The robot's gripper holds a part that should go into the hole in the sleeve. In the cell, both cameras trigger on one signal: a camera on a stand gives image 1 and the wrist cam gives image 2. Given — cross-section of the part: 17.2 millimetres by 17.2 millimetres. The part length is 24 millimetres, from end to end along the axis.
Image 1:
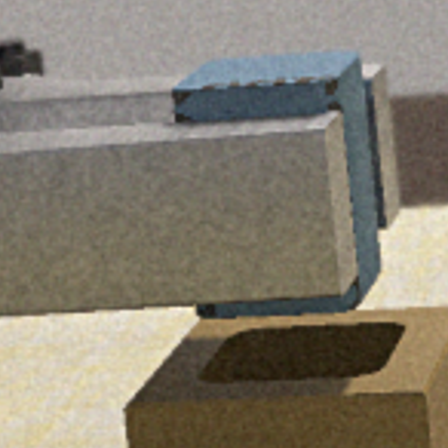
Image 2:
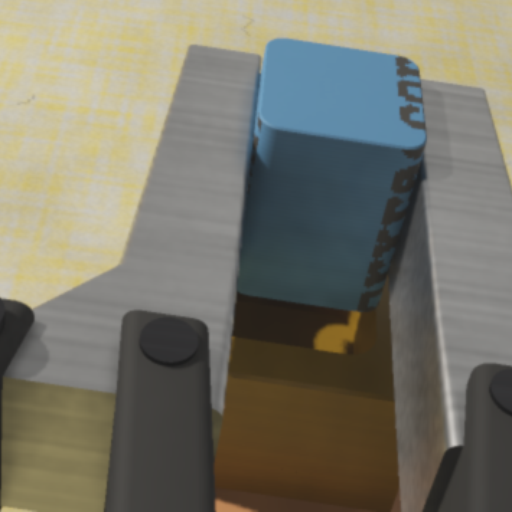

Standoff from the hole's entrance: 6 mm
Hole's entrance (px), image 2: (295, 285)
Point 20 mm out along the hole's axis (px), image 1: (284, 162)
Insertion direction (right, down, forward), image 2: [-0.13, 0.81, 0.57]
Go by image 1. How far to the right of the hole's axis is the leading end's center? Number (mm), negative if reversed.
-1
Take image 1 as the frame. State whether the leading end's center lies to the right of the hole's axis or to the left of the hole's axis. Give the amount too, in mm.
1 mm left
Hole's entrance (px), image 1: (304, 351)
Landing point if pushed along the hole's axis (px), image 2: (296, 289)
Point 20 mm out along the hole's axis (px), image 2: (324, 157)
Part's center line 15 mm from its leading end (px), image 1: (276, 151)
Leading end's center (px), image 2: (305, 251)
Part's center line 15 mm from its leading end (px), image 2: (328, 152)
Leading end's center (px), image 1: (291, 293)
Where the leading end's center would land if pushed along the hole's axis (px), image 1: (297, 352)
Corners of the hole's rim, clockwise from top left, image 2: (223, 219), (373, 242), (377, 358), (208, 333)
